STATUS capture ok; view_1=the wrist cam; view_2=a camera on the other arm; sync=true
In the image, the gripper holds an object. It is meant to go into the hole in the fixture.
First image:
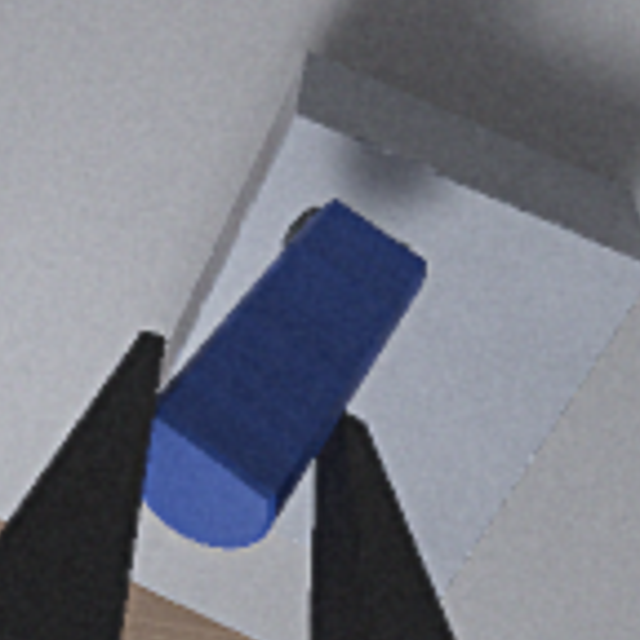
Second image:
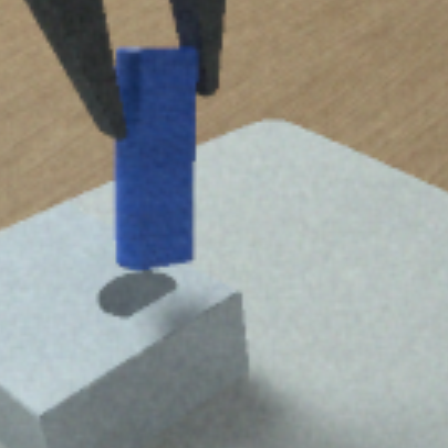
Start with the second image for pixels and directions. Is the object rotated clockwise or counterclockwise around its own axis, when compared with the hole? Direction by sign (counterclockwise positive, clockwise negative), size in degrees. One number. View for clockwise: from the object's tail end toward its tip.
-4
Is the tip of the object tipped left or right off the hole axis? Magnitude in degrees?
9° left
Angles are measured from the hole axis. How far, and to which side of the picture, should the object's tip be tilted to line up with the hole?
9° to the right
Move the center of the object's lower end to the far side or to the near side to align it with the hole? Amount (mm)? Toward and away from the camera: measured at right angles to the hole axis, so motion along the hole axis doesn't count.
8 mm to the far side
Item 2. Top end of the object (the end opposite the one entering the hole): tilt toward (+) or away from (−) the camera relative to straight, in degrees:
-18°
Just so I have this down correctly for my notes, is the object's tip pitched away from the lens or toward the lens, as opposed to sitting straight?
Toward
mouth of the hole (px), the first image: (346, 257)
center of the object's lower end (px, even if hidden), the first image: (366, 252)
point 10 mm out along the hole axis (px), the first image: (344, 287)
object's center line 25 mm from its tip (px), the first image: (305, 335)
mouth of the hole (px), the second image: (137, 293)
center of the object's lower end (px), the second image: (154, 262)
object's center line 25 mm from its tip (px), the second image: (154, 172)
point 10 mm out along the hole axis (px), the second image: (132, 264)
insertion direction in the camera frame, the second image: [0.05, 0.75, 0.65]
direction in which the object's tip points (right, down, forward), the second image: [-0.04, 0.93, 0.37]
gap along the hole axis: 15 mm
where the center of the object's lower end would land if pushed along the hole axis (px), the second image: (162, 305)
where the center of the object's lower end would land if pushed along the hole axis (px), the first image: (368, 210)
